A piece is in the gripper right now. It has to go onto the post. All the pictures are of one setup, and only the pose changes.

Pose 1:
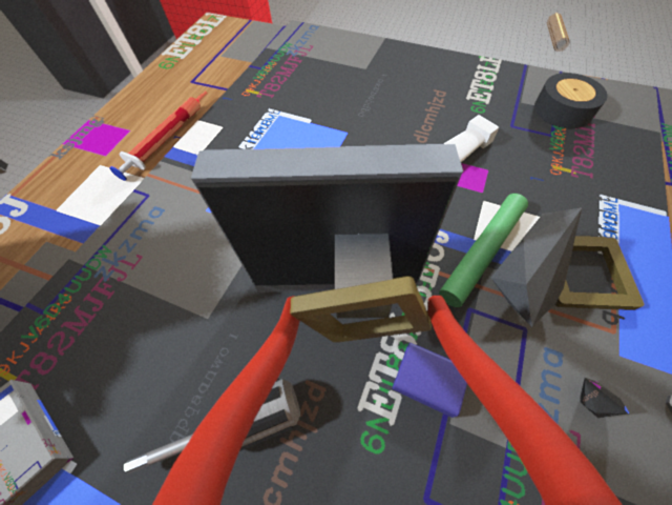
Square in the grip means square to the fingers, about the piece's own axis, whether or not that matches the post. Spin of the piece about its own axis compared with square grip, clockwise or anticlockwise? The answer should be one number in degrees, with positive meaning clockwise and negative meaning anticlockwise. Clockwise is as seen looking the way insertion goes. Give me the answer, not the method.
-19
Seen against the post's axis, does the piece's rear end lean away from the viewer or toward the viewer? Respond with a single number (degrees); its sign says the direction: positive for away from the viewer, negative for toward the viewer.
+1
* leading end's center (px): [365, 307]

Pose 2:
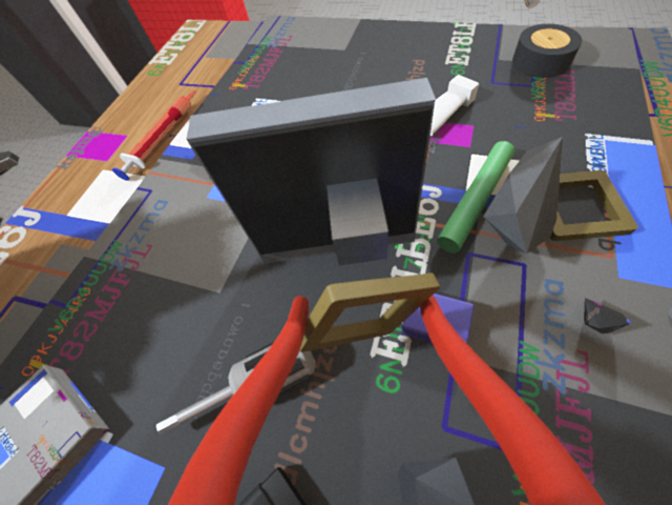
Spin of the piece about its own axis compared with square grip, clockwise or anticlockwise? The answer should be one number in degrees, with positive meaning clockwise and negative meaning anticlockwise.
+22
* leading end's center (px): [362, 307]

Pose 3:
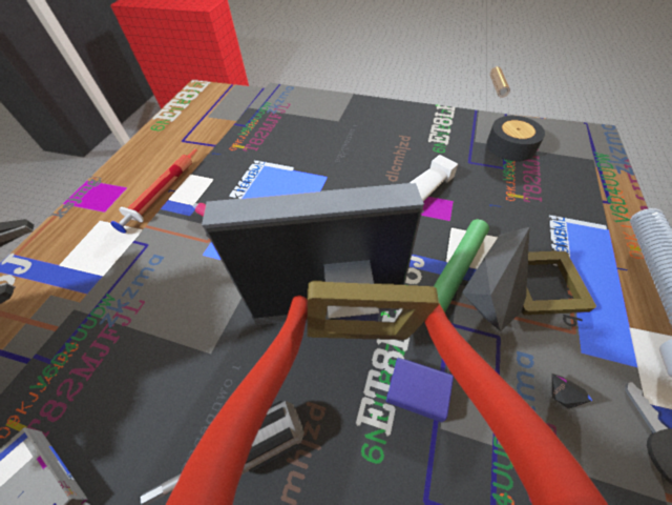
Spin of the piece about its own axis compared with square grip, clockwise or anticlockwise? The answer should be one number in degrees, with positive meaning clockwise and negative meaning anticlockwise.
+7
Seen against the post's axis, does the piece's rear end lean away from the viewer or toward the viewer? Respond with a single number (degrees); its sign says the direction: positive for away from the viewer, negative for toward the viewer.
+6
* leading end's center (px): [364, 307]

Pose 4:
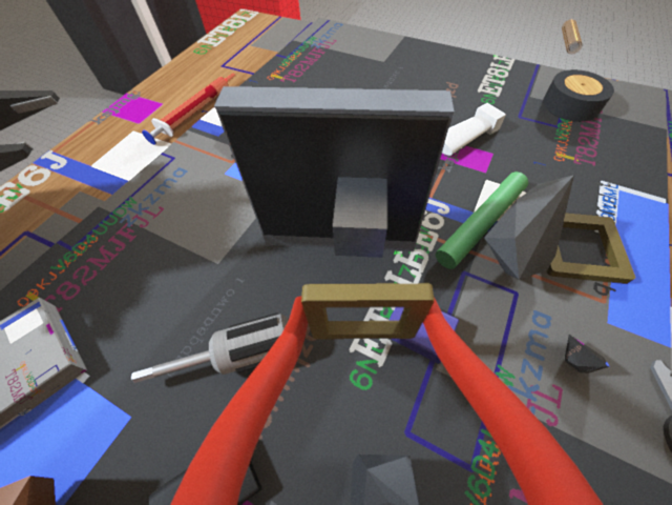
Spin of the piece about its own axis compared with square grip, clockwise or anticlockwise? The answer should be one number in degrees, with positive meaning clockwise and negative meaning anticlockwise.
0
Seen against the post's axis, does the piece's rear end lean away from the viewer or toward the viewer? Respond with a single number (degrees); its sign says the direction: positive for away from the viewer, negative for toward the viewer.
+2
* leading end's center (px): [364, 307]

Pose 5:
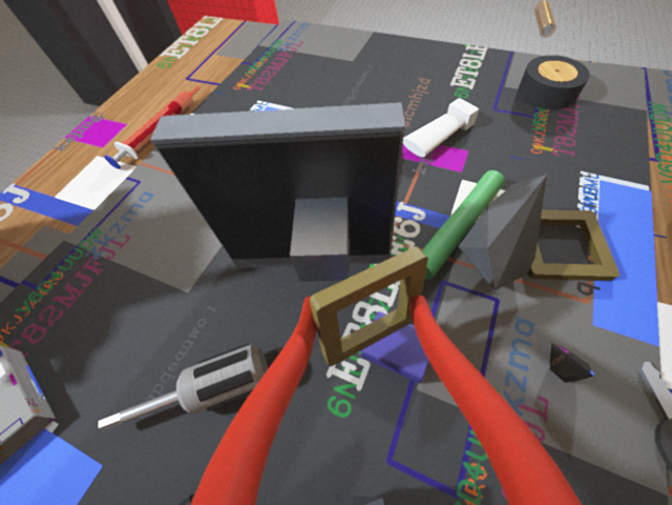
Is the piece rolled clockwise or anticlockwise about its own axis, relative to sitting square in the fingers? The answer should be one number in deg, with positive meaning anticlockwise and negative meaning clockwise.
+3
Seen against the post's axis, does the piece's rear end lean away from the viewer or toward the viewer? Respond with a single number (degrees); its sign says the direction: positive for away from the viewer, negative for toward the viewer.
-12
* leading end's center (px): [367, 304]
